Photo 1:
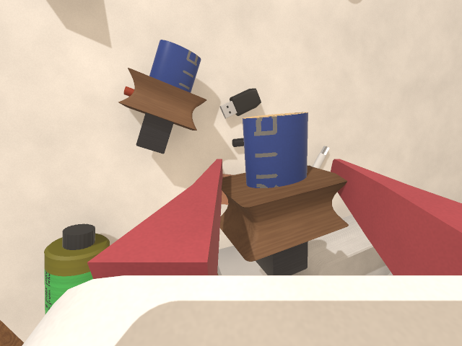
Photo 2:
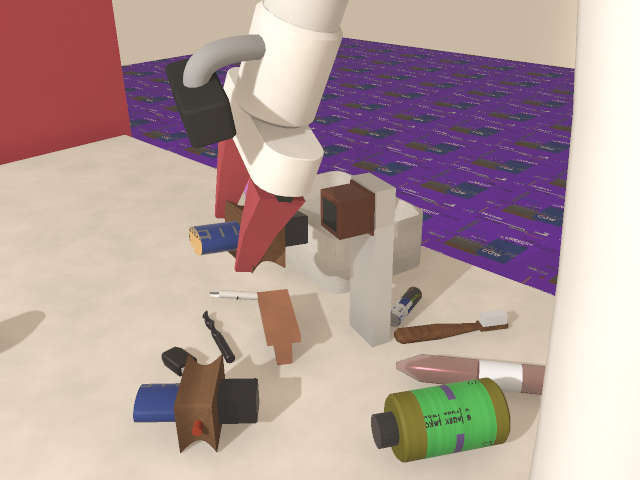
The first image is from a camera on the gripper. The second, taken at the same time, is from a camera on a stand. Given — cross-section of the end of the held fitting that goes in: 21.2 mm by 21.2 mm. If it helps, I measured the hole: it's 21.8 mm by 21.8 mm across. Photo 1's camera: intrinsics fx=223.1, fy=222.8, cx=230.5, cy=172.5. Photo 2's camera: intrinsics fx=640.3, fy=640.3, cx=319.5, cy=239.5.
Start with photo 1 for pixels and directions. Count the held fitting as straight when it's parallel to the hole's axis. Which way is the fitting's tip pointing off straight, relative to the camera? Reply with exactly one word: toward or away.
away
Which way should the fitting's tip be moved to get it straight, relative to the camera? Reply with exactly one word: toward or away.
toward
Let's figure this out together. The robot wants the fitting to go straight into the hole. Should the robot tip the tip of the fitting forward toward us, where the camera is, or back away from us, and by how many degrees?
Forward toward us, 3.3 degrees.
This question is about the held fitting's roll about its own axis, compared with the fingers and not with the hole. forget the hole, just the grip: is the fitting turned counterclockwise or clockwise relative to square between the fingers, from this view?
counterclockwise
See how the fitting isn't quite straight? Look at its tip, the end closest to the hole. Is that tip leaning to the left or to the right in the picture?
Left
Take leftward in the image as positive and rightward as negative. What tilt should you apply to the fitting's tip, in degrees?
-2.7°
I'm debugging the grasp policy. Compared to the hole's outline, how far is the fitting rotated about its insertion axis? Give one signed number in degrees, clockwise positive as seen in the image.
-7.2°
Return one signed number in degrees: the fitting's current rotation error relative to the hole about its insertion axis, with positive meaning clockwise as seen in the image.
-7.2
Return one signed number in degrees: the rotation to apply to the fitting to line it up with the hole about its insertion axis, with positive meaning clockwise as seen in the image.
7.2
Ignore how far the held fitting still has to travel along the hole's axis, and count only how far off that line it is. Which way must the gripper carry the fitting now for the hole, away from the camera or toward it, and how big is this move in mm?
Toward the camera, 7 mm.
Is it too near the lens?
No
